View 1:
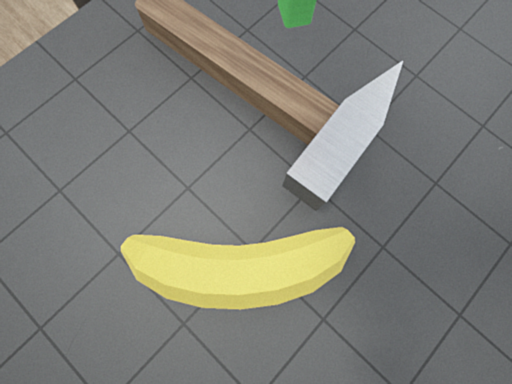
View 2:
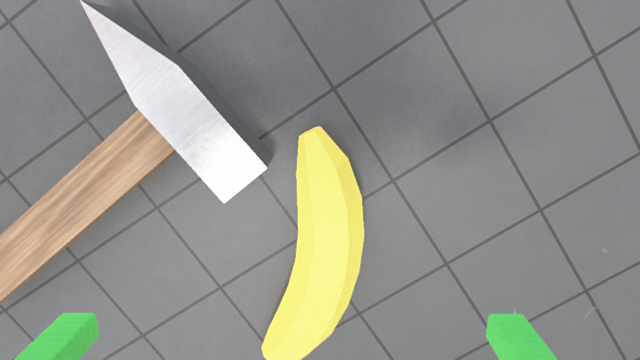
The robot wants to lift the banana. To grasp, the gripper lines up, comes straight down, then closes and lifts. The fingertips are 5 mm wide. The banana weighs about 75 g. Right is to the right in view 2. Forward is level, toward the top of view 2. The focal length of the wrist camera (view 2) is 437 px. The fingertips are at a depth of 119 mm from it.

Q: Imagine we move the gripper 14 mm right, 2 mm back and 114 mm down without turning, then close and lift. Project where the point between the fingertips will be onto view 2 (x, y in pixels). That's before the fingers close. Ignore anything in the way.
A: [335, 203]

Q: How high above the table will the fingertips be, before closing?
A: 7 mm

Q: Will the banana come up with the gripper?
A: Yes.

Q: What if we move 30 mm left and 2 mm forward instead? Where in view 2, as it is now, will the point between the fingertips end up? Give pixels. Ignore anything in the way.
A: [179, 317]

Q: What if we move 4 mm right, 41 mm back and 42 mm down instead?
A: [311, 355]

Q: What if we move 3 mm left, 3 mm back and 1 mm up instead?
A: [279, 336]

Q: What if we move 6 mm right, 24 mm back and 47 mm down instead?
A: [315, 311]
